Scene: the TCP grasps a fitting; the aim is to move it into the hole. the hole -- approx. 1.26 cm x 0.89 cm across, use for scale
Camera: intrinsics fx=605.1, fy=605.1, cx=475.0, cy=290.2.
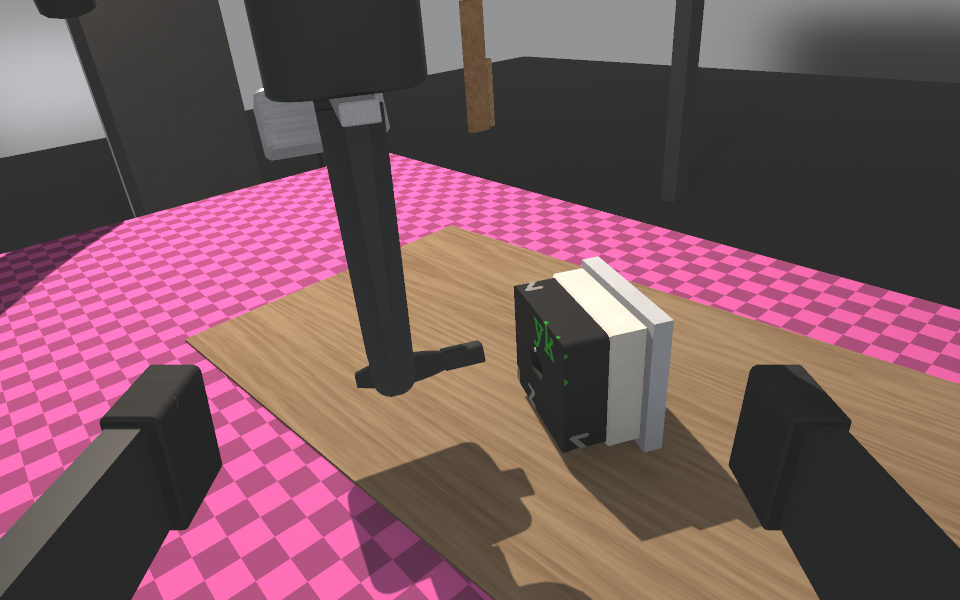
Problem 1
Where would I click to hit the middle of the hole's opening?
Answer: [536, 364]

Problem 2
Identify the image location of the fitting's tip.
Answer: [481, 350]

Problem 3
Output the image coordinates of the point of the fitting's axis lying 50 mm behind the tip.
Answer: [361, 378]

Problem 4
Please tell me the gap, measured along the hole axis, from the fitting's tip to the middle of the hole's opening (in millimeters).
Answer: 24 mm

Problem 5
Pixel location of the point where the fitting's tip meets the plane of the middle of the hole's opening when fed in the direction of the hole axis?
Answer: [535, 338]

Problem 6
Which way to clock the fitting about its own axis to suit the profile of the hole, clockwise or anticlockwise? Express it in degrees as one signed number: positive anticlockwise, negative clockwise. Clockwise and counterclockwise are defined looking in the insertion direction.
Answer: -23

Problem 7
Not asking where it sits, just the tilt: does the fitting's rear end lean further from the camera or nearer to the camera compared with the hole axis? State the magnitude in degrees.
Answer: further, 4°

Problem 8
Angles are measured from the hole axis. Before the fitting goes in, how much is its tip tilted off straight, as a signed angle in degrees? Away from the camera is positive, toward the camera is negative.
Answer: -4°

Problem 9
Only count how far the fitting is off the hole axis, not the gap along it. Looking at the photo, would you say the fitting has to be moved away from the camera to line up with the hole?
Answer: Yes

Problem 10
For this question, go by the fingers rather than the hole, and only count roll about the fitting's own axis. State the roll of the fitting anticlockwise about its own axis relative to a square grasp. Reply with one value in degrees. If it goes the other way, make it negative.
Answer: 22

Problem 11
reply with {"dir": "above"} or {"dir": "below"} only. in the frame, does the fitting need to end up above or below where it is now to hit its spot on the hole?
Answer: {"dir": "below"}

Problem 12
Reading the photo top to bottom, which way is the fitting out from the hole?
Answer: Toward the top
